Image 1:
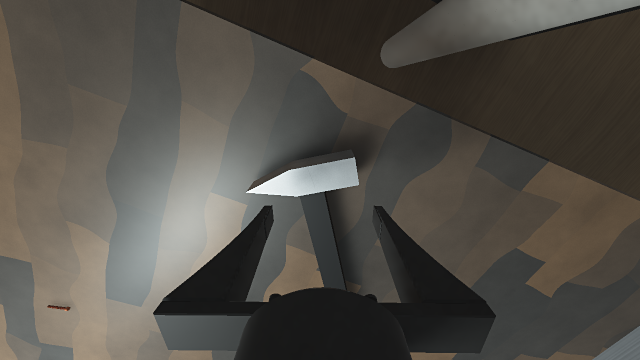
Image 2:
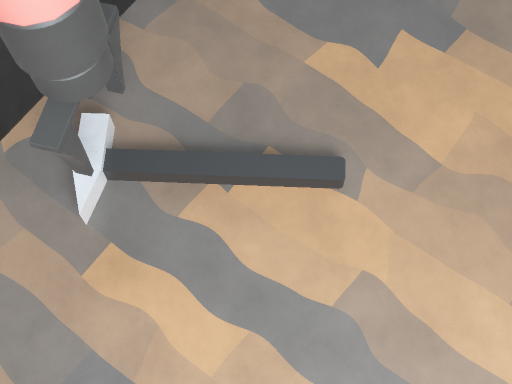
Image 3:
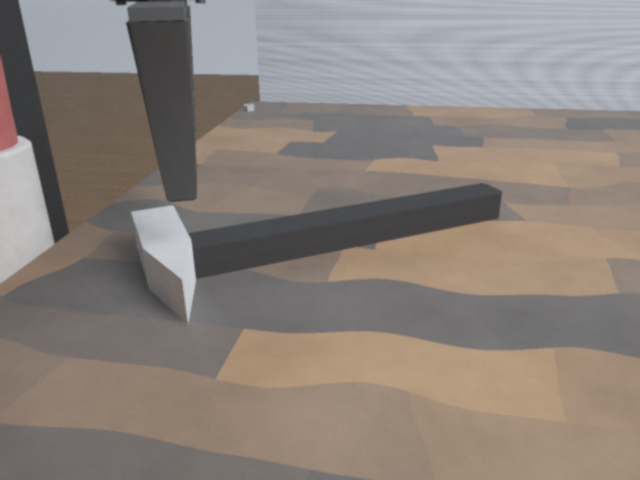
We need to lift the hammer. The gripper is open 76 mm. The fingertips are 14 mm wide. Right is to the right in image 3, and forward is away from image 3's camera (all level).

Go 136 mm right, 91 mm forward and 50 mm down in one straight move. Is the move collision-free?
No.
